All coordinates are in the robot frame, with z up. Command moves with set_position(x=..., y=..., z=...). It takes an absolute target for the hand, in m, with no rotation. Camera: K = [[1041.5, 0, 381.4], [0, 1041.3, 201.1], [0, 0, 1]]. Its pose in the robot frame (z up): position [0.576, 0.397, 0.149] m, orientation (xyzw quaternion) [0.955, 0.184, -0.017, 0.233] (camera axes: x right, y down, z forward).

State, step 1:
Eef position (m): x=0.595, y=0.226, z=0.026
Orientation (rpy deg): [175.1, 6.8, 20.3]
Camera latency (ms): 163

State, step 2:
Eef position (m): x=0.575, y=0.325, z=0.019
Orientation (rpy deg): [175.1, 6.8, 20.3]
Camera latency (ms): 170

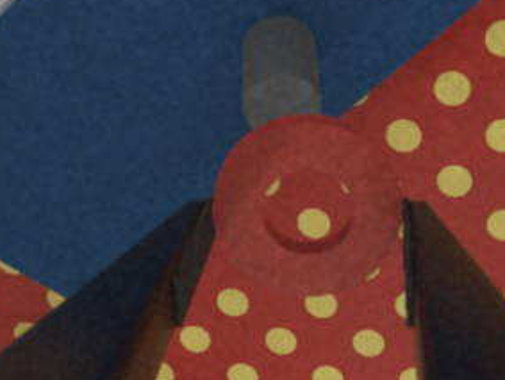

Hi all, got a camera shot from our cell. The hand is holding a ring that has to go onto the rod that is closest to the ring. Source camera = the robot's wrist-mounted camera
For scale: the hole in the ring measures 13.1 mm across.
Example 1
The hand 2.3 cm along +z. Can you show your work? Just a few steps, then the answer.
Now at x=0.575, y=0.325, z=0.019
Move by x=0.000, y=0.000, z=0.023
x: 0.575 + 0.000 = 0.575
y: 0.325 + 0.000 = 0.325
z: 0.019 + 0.023 = 0.042
Answer: set_position(x=0.575, y=0.325, z=0.042)
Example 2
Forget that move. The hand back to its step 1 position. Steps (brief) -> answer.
Now at x=0.575, y=0.325, z=0.019
Move by x=0.020, y=-0.099, z=0.007
x: 0.575 + 0.020 = 0.595
y: 0.325 - 0.099 = 0.226
z: 0.019 + 0.007 = 0.026
Answer: set_position(x=0.595, y=0.226, z=0.026)
